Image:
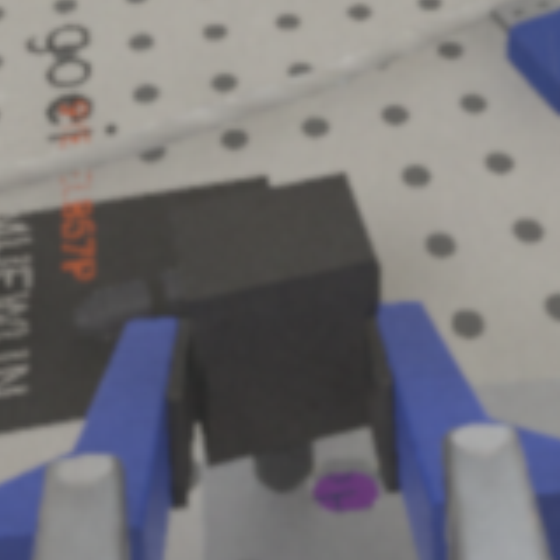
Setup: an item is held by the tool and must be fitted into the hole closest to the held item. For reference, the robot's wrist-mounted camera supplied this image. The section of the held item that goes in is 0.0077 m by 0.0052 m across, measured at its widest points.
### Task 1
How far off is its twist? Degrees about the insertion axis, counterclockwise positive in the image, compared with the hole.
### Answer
+10

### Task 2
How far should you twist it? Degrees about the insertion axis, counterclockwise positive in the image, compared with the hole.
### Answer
-10

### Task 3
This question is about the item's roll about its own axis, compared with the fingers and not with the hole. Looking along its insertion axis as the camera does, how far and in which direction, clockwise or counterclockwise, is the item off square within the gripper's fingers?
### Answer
It's 10° counterclockwise off square in the fingers.

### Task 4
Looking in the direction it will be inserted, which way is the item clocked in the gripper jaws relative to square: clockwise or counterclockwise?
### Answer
Counterclockwise

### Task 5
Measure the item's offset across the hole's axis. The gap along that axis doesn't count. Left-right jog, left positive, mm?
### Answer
-8 mm
